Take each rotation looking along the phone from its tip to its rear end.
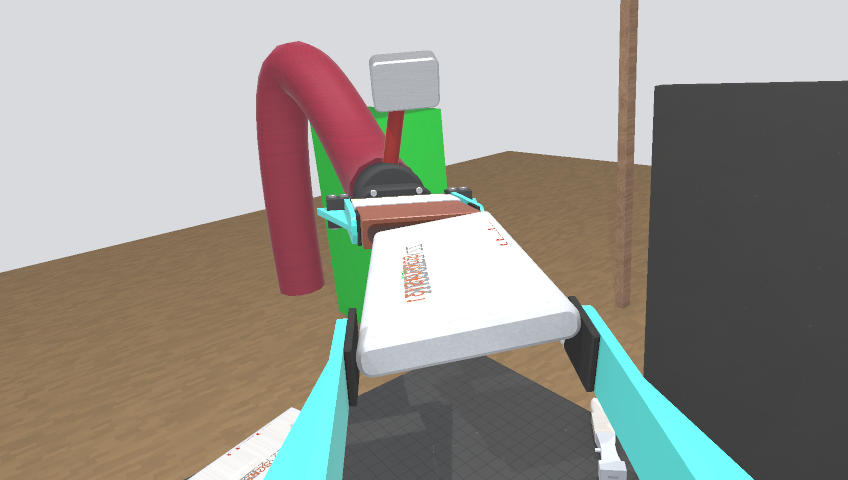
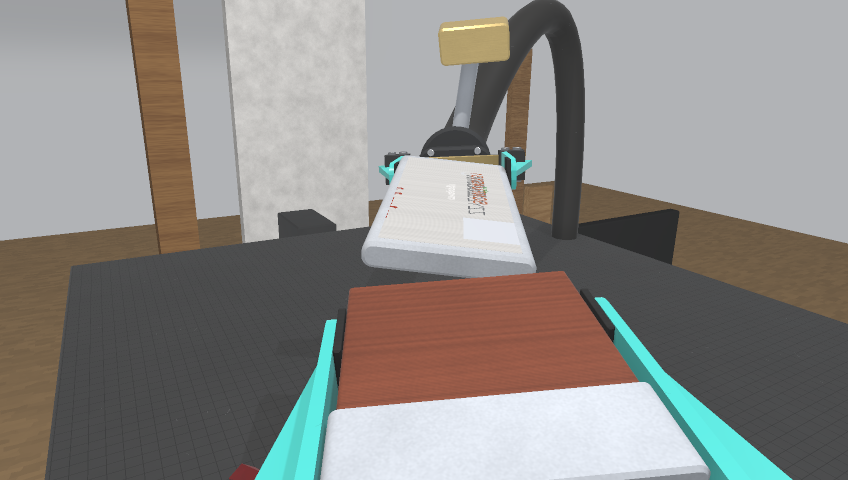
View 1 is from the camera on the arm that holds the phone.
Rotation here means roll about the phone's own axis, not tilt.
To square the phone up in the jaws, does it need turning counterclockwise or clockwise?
Counterclockwise
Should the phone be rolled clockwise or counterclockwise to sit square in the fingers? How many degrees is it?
Counterclockwise, 9°
